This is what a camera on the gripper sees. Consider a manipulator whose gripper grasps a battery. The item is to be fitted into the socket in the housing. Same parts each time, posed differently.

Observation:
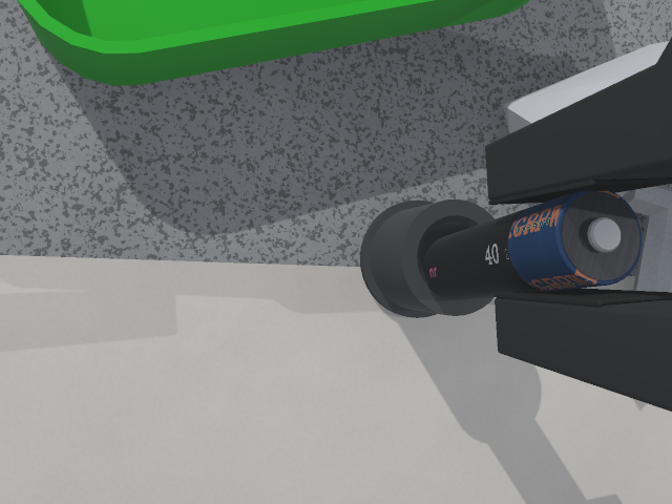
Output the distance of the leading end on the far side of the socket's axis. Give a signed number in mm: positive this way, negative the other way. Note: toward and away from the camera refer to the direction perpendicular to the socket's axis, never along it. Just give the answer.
-1.0
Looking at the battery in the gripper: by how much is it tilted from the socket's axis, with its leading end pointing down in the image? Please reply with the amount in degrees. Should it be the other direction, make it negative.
5
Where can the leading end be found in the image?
(453,268)
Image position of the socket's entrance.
(456,257)

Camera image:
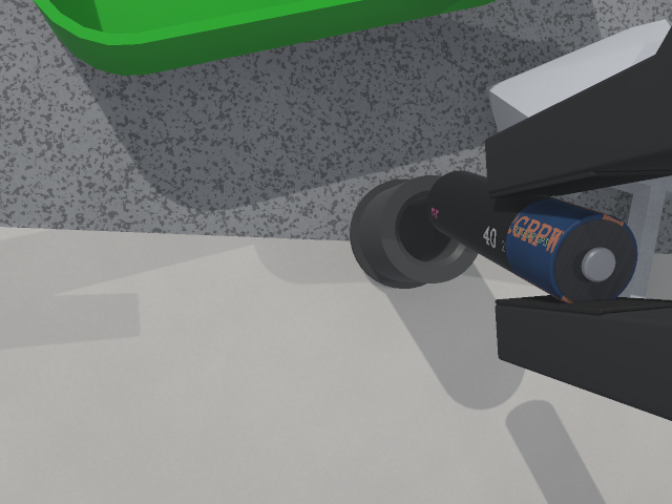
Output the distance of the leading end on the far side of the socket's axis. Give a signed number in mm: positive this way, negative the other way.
1.9
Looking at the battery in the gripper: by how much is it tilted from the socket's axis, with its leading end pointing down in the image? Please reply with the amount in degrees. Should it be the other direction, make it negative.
-15
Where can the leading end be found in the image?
(457,203)
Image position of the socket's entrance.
(432,229)

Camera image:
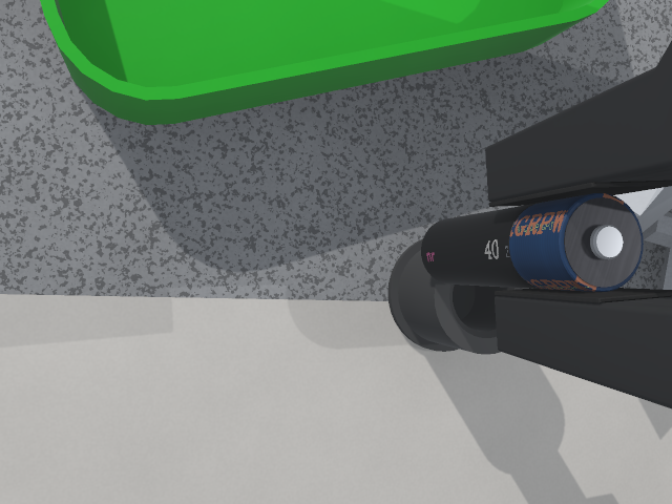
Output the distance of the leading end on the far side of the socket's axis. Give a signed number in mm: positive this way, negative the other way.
-9.3
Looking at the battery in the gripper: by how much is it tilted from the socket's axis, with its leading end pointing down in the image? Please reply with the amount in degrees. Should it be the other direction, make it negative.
0
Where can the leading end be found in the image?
(450,251)
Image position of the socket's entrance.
(487,296)

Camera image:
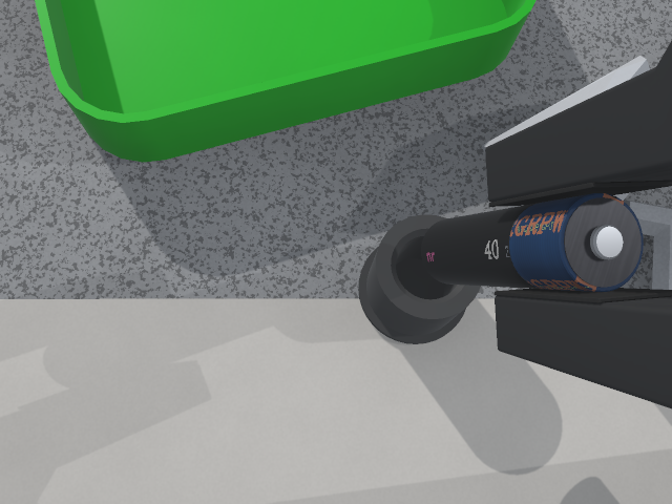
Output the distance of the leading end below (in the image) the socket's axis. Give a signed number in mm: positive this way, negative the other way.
0.2
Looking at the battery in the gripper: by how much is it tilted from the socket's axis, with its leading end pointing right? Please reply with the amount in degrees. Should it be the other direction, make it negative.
-13
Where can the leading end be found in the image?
(450,251)
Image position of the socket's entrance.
(429,265)
